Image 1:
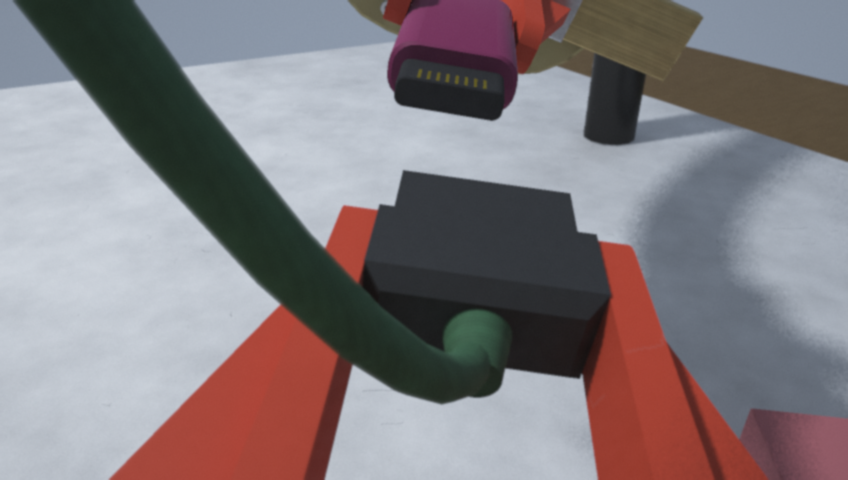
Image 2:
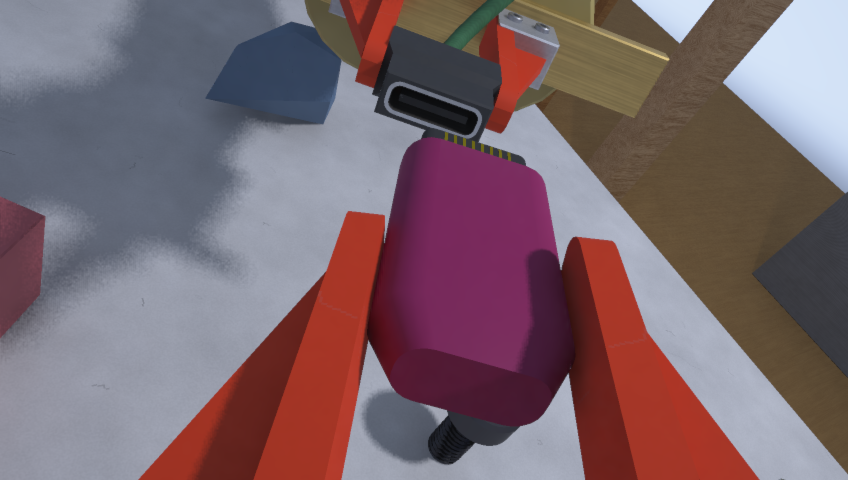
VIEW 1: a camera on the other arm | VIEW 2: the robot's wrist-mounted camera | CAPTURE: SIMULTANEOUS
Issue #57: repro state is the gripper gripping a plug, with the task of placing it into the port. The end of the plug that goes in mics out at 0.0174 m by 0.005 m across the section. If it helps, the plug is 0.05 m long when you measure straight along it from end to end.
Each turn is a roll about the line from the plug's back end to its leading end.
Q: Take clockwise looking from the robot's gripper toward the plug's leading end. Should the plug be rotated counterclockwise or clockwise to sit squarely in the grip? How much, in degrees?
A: 12 degrees counterclockwise
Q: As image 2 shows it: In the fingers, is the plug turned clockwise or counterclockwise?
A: clockwise
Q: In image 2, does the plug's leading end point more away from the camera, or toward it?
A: away
